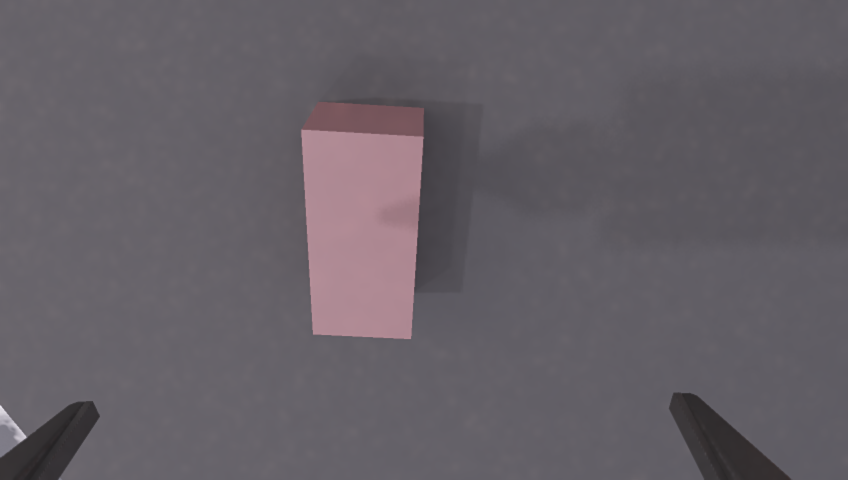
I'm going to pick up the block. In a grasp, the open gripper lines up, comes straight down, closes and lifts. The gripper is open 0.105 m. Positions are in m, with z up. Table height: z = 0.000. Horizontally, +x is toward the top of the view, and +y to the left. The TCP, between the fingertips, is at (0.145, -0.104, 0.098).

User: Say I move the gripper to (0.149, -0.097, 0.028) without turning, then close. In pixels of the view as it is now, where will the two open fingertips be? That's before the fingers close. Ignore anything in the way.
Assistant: (195, 211) and (554, 204)

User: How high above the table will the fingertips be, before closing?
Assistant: 0.028 m

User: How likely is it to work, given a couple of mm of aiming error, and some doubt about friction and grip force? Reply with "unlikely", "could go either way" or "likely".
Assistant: could go either way

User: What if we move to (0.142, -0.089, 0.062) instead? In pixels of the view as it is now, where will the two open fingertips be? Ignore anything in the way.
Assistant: (119, 302) and (548, 294)

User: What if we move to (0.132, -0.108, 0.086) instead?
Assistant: (165, 405) and (654, 398)
